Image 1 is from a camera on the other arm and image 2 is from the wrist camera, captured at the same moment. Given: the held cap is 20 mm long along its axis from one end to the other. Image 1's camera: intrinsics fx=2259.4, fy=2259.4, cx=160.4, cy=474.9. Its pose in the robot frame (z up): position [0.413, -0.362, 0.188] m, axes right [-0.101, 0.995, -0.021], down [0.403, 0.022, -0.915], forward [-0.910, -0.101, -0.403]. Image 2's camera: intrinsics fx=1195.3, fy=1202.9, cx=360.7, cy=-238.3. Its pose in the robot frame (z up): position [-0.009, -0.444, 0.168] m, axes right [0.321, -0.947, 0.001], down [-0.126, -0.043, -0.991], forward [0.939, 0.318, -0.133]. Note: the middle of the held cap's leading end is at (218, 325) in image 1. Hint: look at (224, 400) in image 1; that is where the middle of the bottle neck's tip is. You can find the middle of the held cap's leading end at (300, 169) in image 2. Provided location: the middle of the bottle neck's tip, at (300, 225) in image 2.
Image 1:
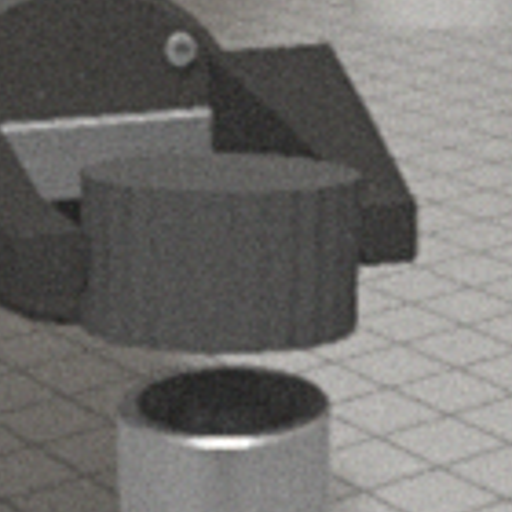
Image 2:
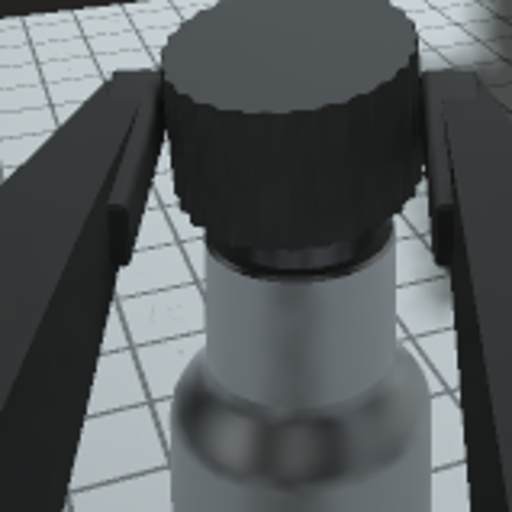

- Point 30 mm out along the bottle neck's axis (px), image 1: (221, 176)
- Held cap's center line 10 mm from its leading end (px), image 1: (219, 248)
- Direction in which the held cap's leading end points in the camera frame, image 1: [-0.01, 0.96, 0.27]
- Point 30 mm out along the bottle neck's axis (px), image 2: (299, 25)
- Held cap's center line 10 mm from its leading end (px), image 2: (294, 106)
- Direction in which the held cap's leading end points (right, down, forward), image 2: [0.06, 0.96, 0.26]
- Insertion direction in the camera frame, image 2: [0.00, 0.99, 0.13]
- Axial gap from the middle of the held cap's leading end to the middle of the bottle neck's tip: 9.6 mm
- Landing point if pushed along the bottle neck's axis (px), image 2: (300, 232)
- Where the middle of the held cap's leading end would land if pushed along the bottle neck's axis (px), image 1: (219, 395)
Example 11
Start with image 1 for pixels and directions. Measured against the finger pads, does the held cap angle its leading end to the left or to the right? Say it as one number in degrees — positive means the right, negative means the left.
-4
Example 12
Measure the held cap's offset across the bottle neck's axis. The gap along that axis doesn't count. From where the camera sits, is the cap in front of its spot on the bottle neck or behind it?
behind
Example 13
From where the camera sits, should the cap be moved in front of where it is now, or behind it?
in front
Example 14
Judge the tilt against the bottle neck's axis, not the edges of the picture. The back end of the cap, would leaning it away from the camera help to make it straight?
No
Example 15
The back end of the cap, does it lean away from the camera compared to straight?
Yes
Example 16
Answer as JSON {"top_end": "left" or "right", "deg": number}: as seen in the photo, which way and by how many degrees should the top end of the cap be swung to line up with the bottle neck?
{"top_end": "left", "deg": 2}
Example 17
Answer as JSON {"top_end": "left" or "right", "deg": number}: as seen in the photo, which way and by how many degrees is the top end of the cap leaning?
{"top_end": "right", "deg": 2}
